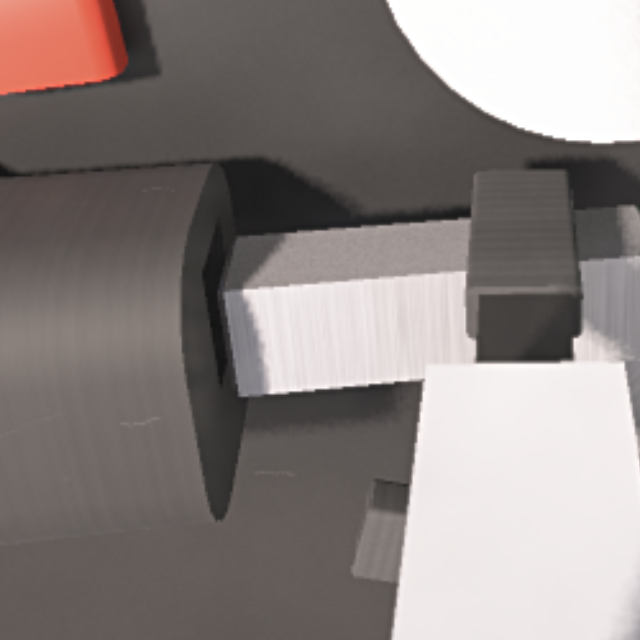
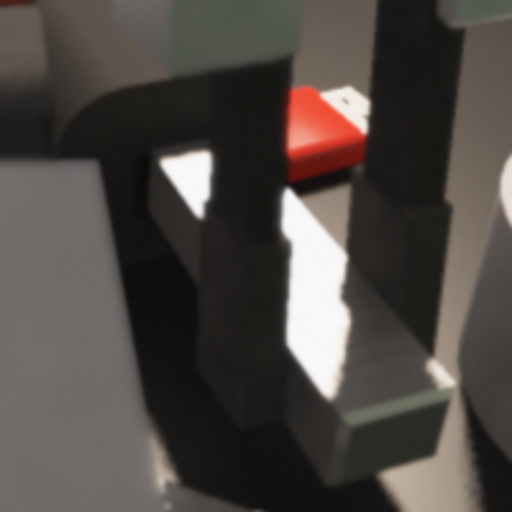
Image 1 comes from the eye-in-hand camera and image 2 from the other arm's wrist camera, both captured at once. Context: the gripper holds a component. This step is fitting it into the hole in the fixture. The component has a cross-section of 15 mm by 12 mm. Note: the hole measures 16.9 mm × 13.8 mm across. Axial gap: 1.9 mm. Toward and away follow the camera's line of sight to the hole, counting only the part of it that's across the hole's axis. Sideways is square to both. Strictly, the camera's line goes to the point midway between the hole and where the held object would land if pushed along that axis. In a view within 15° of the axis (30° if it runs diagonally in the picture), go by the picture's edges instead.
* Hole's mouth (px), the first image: [219, 300]
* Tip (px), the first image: [230, 316]
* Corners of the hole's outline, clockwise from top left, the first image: [219, 214], [235, 323], [220, 390], [201, 274]
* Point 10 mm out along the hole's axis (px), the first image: [300, 293]
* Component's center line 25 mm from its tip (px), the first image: [433, 298]
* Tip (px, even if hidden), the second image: [190, 167]
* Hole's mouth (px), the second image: [182, 180]
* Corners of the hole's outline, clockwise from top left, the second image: [137, 156], [232, 137], [225, 203], [133, 222]
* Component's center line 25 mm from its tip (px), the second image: [270, 274]
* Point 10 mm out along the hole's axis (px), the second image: [210, 219]
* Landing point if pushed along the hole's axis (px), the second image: [185, 160]
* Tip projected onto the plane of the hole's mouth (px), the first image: [214, 317]
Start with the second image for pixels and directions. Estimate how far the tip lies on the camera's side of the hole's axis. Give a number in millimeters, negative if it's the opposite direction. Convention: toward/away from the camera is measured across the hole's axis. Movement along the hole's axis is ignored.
3.2
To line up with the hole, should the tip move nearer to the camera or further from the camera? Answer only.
Further
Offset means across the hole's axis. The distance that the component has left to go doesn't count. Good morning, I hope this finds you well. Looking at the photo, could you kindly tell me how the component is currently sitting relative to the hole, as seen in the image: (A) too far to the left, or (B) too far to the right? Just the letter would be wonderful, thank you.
B
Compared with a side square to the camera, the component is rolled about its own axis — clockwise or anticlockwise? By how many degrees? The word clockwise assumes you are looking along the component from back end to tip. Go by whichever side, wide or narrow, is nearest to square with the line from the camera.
32° clockwise
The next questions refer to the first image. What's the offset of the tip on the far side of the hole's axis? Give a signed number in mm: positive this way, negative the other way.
-3.4
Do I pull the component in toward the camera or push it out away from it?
Push it out away from the camera, 3.4 mm.
